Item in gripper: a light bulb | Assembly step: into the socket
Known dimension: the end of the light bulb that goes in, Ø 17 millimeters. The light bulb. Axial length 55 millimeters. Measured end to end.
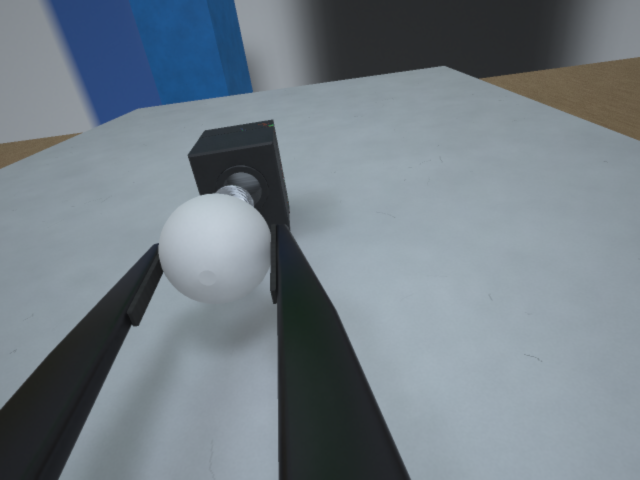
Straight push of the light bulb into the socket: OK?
Not yet. Swing the light bulb's tail end 2 degrees right, pivoting on its leading end. Shift the light bulb 2.5 mm right and 4.2 mm farther from the camera. Then guide it straight in.

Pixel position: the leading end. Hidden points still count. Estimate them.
(233, 204)

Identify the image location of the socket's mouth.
(242, 191)

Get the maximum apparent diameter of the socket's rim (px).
39 px

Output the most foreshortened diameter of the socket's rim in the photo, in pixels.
35 px

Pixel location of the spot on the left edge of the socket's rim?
(222, 186)

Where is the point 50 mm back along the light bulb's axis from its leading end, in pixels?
(210, 269)

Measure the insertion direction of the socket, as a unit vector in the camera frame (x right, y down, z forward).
[-0.10, -0.47, 0.87]

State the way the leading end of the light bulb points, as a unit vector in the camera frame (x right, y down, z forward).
[-0.07, -0.45, 0.89]

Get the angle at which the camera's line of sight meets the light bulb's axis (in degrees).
23 degrees

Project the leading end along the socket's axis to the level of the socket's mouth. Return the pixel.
(238, 181)

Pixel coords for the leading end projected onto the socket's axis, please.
(237, 214)
